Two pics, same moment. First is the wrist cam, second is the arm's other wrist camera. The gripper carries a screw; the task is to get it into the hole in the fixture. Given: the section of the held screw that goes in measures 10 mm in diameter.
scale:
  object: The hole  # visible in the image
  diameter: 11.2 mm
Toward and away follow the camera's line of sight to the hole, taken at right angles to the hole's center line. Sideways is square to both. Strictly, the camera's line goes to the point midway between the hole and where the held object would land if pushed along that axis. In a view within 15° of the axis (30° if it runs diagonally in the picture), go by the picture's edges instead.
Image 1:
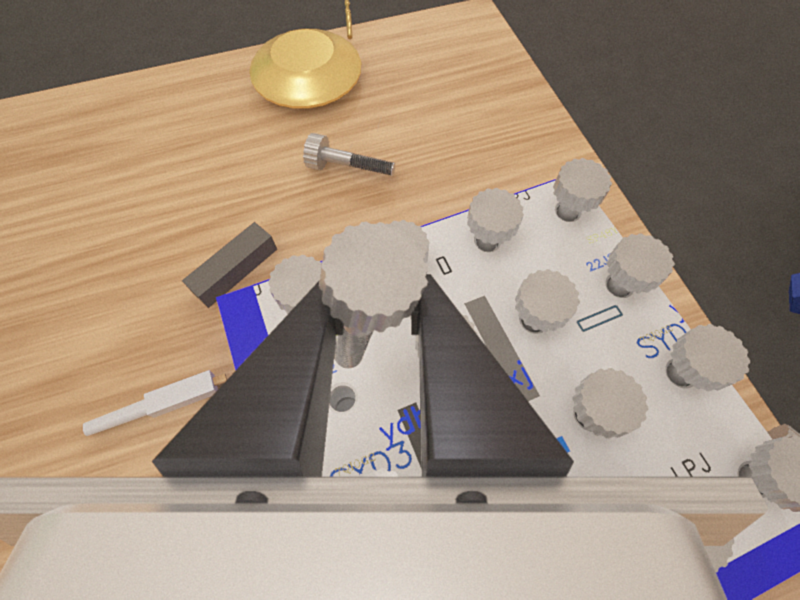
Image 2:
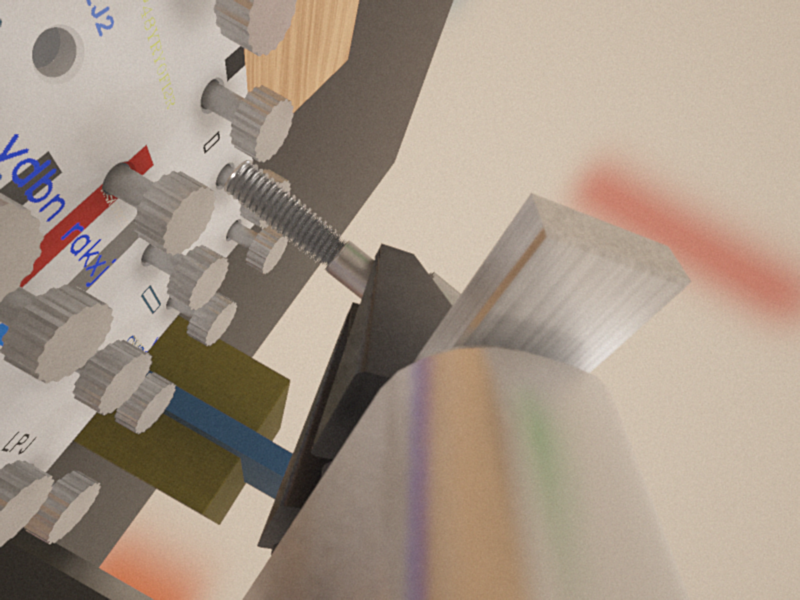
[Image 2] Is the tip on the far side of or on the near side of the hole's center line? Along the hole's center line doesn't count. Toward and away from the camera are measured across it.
far side

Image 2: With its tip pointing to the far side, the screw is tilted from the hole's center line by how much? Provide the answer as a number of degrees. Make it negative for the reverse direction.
-7

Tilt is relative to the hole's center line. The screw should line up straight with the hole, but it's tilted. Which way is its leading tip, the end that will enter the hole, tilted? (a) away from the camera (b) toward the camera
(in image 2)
b

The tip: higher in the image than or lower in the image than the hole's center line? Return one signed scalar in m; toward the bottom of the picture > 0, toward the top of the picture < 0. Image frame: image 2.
0.0036

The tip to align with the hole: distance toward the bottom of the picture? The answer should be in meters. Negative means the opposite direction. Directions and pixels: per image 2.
-0.0036
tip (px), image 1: (348, 355)
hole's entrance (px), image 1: (341, 397)
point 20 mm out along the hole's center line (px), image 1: (335, 384)
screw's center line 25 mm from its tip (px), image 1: (356, 327)
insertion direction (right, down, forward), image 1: [0.00, 0.45, 0.89]
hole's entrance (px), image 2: (59, 55)
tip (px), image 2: (236, 175)
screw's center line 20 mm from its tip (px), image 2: (304, 229)
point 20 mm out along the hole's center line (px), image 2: (137, 100)
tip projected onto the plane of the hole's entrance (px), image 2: (74, 82)
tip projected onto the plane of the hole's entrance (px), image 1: (359, 389)
